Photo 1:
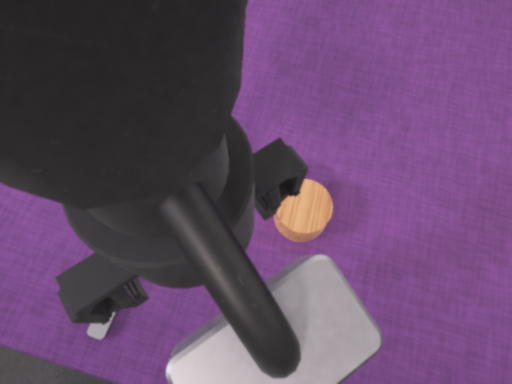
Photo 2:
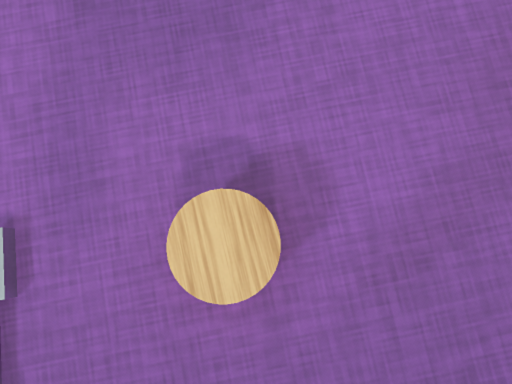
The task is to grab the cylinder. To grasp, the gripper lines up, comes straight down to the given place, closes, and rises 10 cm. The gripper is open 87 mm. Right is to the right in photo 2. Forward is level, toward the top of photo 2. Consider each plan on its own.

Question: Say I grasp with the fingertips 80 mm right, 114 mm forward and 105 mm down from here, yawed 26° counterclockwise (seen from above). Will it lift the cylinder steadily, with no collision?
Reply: No

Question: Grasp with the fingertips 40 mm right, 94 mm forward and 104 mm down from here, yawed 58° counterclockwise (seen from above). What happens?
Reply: It's held firmly, and lifts cleanly.

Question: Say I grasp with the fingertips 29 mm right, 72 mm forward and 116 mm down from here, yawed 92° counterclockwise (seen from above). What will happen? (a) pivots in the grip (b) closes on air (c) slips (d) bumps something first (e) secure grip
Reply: c

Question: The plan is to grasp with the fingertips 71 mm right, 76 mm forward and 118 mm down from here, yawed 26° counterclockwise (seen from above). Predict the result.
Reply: A finger catches its edge, and pushes it aside.

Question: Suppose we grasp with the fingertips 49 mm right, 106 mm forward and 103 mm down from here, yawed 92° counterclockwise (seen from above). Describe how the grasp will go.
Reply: It's held firmly, and lifts cleanly.

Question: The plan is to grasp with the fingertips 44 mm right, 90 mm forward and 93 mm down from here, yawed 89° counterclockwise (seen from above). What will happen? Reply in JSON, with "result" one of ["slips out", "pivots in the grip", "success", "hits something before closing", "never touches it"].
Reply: {"result": "never touches it"}

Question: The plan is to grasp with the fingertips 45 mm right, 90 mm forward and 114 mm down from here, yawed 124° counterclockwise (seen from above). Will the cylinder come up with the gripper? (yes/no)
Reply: yes

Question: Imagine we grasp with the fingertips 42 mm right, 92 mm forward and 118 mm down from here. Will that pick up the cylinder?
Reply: Yes.

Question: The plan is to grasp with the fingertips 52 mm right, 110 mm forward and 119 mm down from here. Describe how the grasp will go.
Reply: A finger hits the cylinder on the way in.

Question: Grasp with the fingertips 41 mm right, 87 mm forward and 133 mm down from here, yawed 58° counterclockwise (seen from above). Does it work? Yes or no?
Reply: Yes
